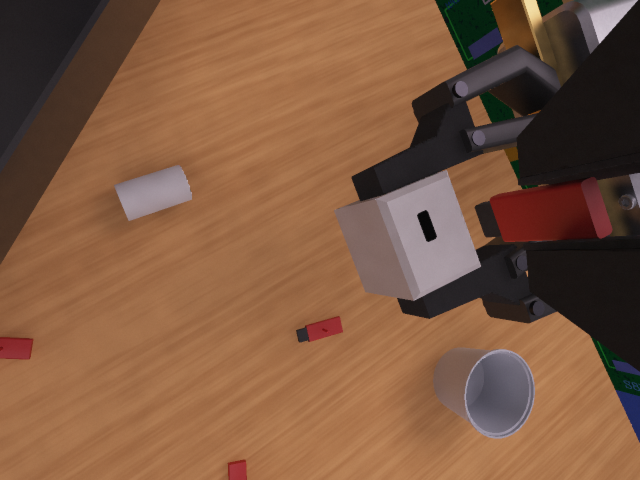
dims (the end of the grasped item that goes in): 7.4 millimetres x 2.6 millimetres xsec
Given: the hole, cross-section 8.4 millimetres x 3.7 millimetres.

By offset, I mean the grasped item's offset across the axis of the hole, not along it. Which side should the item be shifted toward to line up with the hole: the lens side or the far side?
the far side
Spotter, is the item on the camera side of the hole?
Yes
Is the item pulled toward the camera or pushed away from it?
pulled
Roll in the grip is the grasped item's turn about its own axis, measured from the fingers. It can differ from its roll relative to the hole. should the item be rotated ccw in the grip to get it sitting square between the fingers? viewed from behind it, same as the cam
no
